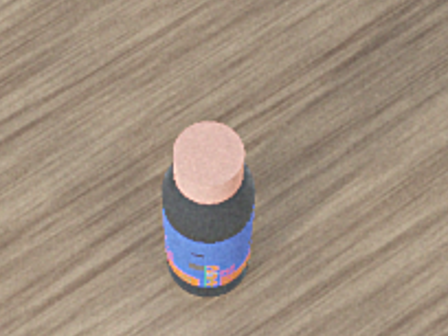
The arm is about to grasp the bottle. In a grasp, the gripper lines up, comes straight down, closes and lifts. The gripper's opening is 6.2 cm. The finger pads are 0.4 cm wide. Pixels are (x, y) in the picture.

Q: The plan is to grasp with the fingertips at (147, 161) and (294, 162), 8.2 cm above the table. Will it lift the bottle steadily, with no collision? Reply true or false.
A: false
